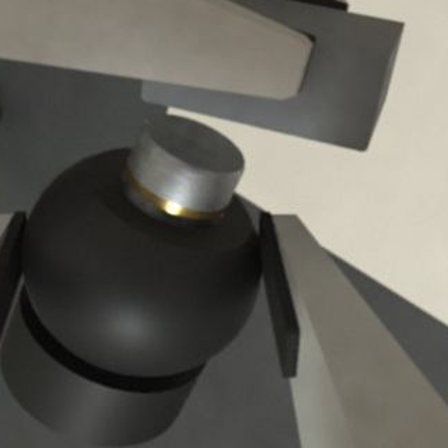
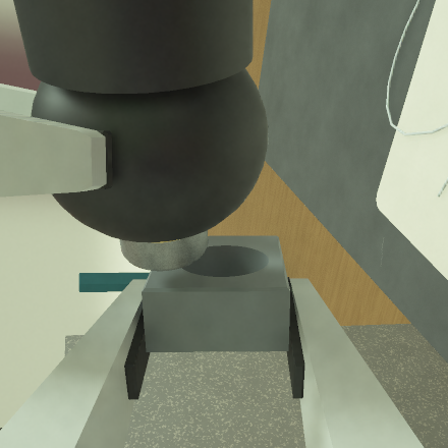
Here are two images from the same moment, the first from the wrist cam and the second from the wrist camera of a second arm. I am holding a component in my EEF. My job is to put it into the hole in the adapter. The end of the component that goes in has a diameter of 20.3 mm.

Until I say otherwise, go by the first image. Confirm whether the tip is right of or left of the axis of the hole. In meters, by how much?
left, 0.0118 m
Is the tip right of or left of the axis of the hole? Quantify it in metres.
left, 0.0118 m
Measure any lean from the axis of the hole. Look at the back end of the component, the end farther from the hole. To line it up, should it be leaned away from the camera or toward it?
Toward it
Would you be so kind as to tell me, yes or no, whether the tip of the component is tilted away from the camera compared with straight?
No
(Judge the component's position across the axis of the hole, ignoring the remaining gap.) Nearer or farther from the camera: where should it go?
farther
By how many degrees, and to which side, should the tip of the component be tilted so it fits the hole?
15° to the left
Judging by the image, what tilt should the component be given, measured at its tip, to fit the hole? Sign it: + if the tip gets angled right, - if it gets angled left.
-15°
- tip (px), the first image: (195, 142)
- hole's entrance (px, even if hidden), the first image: (267, 98)
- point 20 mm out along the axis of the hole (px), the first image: (250, 194)
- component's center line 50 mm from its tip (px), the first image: (107, 340)
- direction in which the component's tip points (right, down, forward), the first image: [0.38, -0.79, -0.47]
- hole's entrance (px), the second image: (223, 260)
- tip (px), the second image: (165, 246)
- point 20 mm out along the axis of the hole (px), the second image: (222, 182)
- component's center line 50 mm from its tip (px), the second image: (139, 18)
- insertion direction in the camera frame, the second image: [0.01, 0.93, 0.36]
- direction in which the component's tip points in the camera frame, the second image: [0.01, 0.81, 0.59]
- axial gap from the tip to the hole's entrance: 0.0067 m
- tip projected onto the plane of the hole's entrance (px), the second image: (166, 273)
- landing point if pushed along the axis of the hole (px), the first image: (200, 106)
